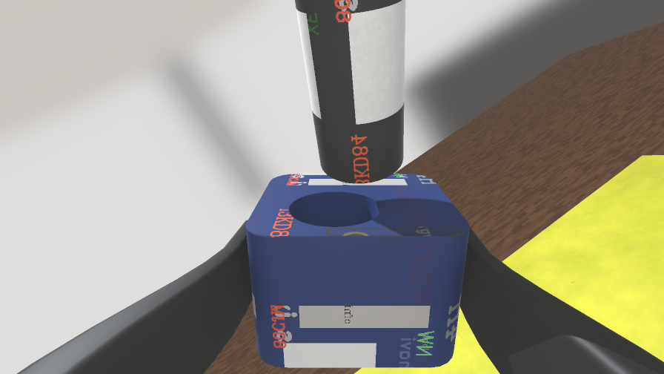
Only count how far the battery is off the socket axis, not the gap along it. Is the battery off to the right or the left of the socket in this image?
The right
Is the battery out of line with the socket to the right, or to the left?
right
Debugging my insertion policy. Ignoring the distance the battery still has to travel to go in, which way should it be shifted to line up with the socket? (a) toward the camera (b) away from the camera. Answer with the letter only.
a
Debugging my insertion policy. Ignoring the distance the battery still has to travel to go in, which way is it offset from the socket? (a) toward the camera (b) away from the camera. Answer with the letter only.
b
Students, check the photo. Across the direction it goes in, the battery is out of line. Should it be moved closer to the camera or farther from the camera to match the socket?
Closer
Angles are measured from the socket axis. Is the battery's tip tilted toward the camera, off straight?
No.
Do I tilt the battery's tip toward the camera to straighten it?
Yes.
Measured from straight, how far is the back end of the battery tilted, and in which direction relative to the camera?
19°, toward the camera
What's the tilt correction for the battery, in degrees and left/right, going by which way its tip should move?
5° left
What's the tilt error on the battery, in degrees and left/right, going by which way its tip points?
5° right
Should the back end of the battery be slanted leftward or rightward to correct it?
It should be slanted rightward.
